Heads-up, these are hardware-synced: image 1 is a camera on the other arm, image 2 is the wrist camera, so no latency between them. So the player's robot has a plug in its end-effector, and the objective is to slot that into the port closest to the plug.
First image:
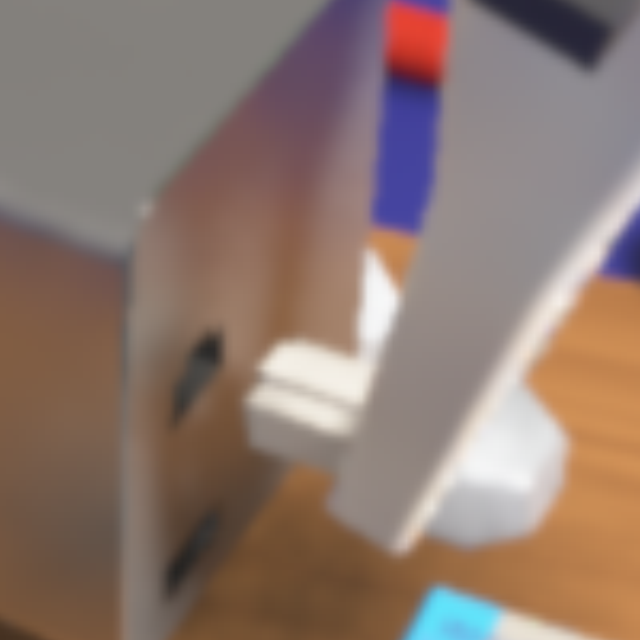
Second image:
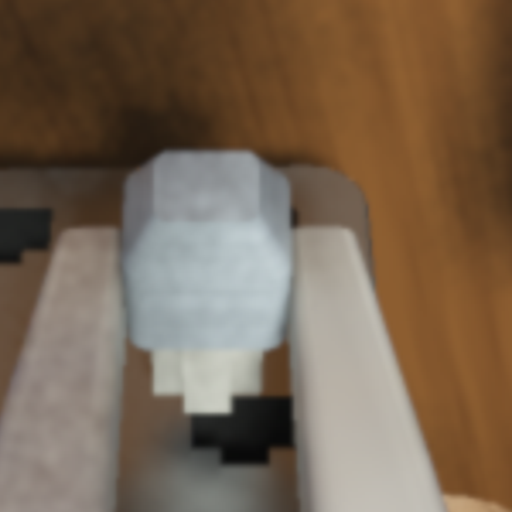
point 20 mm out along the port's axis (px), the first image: (356, 440)
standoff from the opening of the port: 0.007 m
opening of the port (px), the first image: (197, 377)
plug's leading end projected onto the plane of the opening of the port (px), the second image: (208, 406)
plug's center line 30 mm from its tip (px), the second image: (206, 212)
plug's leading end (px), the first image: (271, 392)
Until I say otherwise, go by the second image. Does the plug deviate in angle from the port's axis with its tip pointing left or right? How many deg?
left, 1°
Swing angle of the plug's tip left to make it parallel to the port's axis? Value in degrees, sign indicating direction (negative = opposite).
-1
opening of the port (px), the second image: (244, 422)
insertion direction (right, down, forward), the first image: [-0.88, -0.37, 0.30]
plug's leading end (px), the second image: (207, 369)
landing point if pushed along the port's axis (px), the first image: (214, 369)
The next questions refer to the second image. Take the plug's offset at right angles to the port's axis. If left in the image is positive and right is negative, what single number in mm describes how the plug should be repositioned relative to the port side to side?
-4 mm
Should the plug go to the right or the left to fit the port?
It should go to the right.
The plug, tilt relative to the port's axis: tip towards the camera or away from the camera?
away
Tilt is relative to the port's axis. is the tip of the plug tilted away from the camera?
yes
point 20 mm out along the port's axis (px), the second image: (244, 315)
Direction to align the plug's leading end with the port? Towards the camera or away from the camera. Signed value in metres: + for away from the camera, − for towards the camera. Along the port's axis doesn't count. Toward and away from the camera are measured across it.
-0.002
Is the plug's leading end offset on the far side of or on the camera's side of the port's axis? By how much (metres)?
far side, 0.002 m
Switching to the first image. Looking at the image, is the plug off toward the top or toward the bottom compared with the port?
It's off toward the top of the image.
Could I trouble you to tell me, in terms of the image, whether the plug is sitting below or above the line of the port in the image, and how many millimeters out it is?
Above, 2 mm
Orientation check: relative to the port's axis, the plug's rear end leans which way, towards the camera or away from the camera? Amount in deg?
towards, 5°
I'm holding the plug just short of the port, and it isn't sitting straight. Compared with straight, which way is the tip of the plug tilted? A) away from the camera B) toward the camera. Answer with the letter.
A
